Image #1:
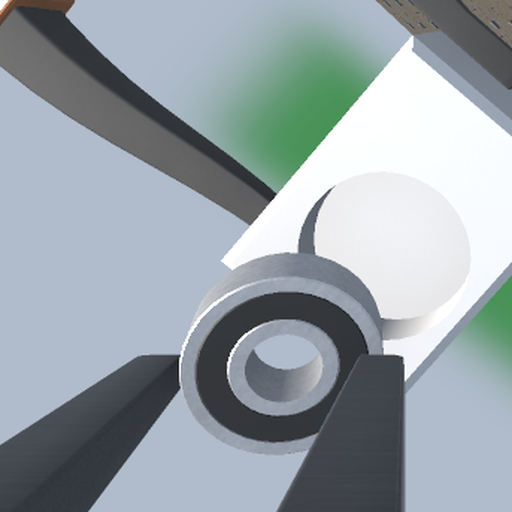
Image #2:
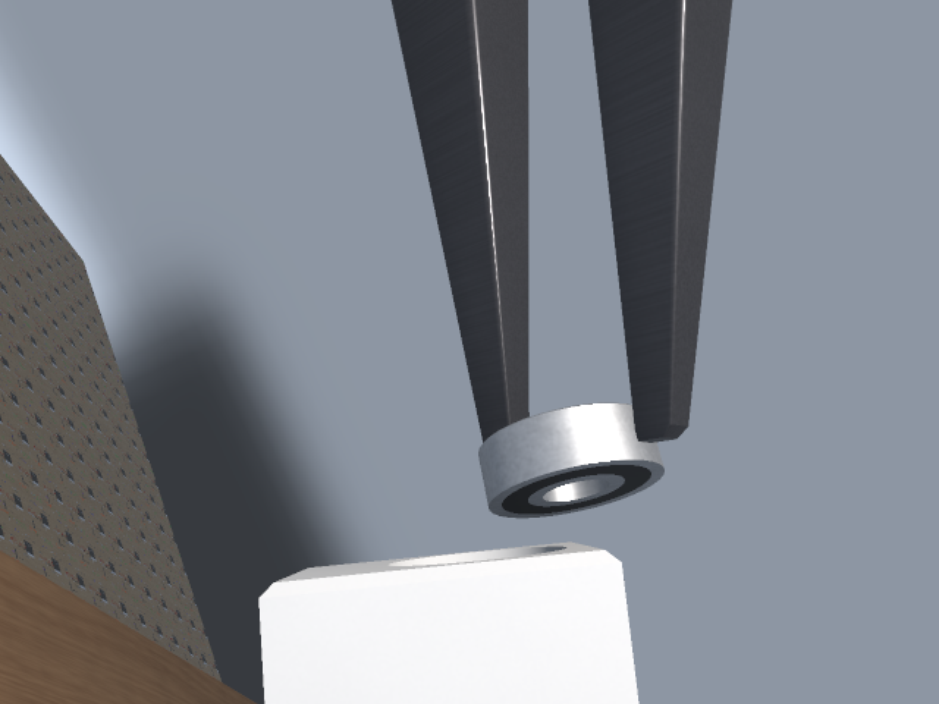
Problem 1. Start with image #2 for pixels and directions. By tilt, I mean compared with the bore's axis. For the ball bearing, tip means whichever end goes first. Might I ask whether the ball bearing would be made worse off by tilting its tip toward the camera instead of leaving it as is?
Yes
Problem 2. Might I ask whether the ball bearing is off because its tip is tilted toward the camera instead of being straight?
Yes
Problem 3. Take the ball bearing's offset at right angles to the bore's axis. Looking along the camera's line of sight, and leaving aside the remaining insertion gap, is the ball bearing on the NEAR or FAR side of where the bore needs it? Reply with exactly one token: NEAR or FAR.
NEAR
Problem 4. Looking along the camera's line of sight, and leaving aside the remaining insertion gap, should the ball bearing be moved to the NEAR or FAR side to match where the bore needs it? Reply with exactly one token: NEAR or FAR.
FAR
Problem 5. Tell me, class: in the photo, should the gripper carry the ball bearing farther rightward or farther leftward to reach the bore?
It should carry it farther leftward.
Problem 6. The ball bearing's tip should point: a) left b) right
a
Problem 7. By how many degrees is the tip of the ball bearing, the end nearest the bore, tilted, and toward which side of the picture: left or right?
6° to the right
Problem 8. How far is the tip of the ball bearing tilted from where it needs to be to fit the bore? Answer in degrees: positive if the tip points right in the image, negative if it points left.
+6°
